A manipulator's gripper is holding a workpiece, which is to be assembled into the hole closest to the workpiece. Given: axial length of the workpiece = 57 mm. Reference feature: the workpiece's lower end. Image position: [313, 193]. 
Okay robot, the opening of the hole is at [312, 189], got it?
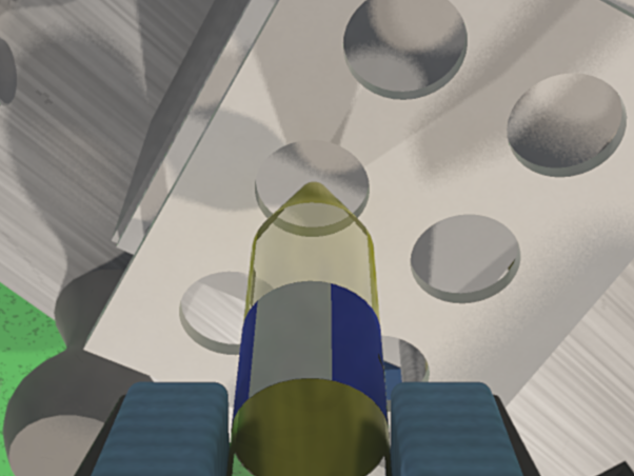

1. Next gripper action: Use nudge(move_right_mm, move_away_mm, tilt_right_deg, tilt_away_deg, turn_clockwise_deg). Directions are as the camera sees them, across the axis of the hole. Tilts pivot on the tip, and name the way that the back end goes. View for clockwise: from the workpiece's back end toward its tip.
nudge(-0.2, 0.1, 0, 0, 0)
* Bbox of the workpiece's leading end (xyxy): [299, 181, 327, 205]
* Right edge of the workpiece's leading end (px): [327, 193]
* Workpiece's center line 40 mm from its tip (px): [310, 417]
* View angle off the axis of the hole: 33°
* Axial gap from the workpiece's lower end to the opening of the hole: 0.0010 m
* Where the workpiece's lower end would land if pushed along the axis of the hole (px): [313, 189]
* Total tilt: 0°
